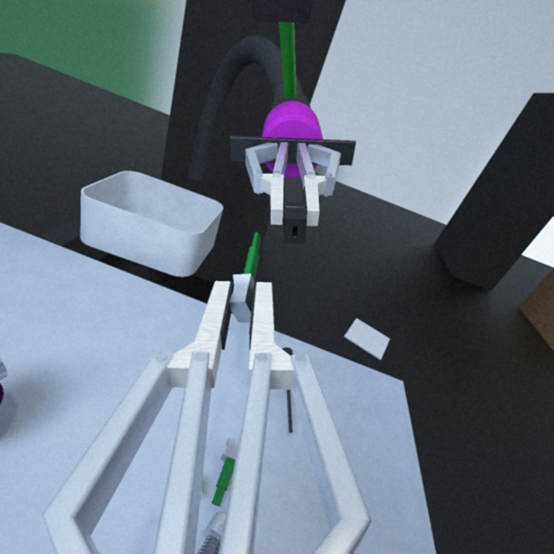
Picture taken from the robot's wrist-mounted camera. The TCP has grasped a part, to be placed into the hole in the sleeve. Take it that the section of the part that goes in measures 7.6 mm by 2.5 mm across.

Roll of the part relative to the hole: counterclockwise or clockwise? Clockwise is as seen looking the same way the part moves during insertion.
counterclockwise

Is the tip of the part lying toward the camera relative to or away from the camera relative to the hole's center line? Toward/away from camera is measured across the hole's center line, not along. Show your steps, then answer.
Leading end at (257, 236), hole at (295, 231)
Gap along the axis ≈ 11.6 mm
Pushed straight in, it lands at (259, 226)
Its miss has a component of 3.7 px toward the camera
Scale that way ≈ 1.3 px/mm
Offset = 3.7 / 1.3 = 2.8 mm
Final answer: toward

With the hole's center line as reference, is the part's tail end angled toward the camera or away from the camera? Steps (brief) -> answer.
Leading end at (257, 236)
50 mm back along its center line: (243, 303)
If it were straight, that would be at (251, 291)
The difference has a component of 13.1 px away from the camera
At about 1.38 px/mm, that's 13.1 / 1.38 = 9.5 mm
Its tail end leans asin(9.5 / 50) = 11° that way, so its leading end points toward the camera
Final answer: away

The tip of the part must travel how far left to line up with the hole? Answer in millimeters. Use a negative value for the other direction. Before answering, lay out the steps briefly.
Leading end at (257, 236), hole at (295, 231)
Gap along the axis ≈ 11.6 mm
Pushed straight in, it lands at (259, 226)
Its miss has a component of 36.2 px left
Scale that way ≈ 1.53 px/mm
Offset = 36.2 / 1.53 = 23.7 mm
Final answer: -23.7

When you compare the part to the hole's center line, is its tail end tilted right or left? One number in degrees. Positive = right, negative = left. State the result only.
-5

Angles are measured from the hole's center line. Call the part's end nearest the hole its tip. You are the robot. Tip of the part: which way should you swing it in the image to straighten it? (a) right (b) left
b

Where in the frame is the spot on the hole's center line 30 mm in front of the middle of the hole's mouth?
(296, 259)

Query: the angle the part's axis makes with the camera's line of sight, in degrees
46°

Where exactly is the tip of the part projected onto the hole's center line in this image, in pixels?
(295, 241)
